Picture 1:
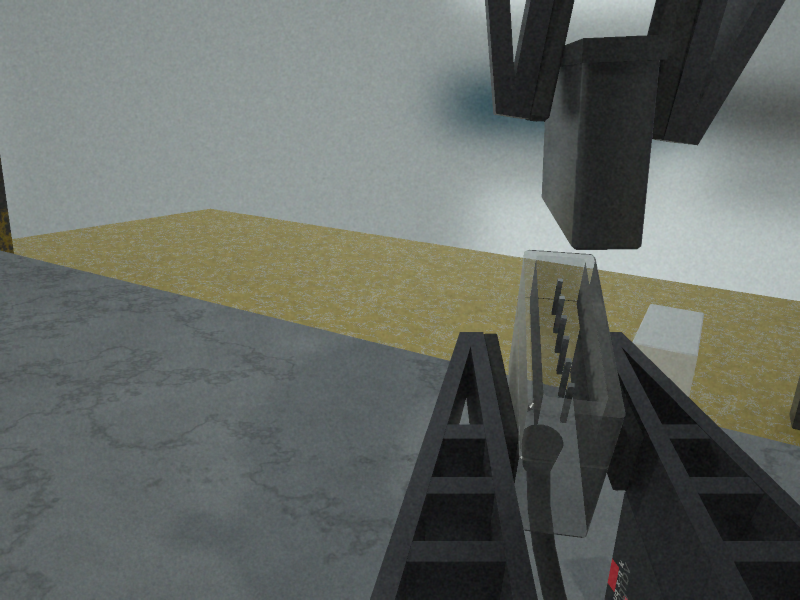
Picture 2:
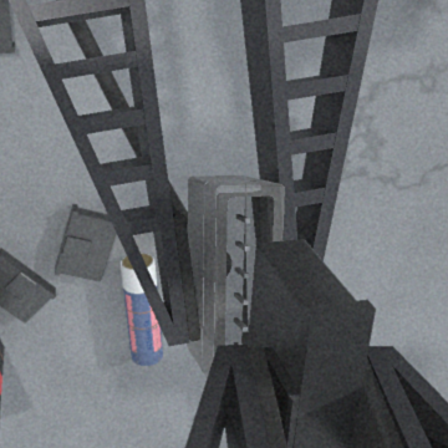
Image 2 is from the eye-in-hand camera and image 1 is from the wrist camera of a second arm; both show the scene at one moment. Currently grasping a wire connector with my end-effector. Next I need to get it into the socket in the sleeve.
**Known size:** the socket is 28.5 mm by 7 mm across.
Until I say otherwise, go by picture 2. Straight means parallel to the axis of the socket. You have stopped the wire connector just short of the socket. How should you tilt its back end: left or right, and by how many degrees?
Left, 4°
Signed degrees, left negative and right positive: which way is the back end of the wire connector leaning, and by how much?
+4°
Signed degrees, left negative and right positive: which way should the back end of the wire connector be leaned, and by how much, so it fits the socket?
-4°
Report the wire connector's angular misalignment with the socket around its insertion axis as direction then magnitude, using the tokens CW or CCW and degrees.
CCW 3
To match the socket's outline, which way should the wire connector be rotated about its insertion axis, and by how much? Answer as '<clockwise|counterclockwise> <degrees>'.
clockwise 3
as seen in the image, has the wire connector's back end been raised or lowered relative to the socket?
it's been lowered.
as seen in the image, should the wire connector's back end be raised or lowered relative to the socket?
it should be raised.
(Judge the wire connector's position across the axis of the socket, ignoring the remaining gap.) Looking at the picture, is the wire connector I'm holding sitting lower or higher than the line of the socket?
lower
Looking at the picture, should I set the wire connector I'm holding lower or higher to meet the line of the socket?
higher
